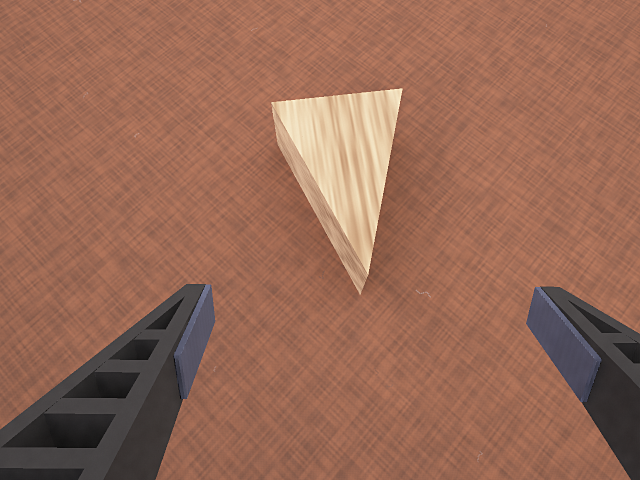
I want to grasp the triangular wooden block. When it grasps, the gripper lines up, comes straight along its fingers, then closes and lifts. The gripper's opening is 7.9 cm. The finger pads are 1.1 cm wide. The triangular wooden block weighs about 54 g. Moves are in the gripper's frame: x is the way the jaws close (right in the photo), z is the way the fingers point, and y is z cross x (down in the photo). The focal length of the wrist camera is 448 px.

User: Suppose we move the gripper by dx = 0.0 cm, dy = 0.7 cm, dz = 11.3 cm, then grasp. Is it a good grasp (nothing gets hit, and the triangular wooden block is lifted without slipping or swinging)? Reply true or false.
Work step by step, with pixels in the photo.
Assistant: Open fingertips: (265, 187) and (428, 188)
Their height above the table: 0.8 cm
Way in: clear.
The fingers overlap it by 4.4 cm from their tips.
Width at the pads: 3.8 cm
Once gripped, the pads press on it about 20° from head-on.
Weight: about 54 g
Center of mass: (344, 169)
The pads can hold that.
Answer: true

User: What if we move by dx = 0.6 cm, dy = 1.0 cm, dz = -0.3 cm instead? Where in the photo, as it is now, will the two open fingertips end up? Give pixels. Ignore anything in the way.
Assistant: (239, 343) and (549, 345)

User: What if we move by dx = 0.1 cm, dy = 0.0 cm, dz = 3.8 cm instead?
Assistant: (241, 238) and (482, 240)

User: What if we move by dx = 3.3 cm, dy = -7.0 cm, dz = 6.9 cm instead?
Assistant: (343, 3) and (587, 5)

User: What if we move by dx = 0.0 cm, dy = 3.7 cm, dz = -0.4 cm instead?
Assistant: (222, 423) and (508, 425)

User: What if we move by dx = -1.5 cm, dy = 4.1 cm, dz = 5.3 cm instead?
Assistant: (213, 316) and (413, 318)

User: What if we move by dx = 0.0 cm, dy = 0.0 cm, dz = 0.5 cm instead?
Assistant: (217, 292) and (521, 294)

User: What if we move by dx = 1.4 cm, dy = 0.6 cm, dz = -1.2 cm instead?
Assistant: (263, 353) and (604, 355)

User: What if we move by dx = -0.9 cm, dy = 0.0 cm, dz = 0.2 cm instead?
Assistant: (180, 298) and (491, 300)
